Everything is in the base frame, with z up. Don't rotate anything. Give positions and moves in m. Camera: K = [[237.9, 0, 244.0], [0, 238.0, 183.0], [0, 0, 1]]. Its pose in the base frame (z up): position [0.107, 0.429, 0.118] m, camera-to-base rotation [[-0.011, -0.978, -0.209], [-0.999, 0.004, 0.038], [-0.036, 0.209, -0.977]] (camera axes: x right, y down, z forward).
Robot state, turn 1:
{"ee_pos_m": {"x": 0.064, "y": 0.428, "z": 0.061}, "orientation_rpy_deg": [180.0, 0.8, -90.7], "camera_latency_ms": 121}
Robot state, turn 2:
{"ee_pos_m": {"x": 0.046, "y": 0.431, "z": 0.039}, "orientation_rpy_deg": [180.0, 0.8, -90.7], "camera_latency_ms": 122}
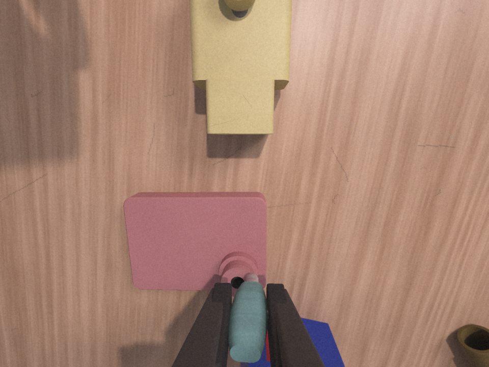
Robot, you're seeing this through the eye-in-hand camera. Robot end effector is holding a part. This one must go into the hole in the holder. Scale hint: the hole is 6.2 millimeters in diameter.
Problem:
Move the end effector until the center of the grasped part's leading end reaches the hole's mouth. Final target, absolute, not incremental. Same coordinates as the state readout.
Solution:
{"x": 0.041, "y": 0.438, "z": 0.034}
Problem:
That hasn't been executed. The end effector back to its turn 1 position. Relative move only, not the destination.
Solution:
{"x": 0.018, "y": -0.003, "z": 0.022}
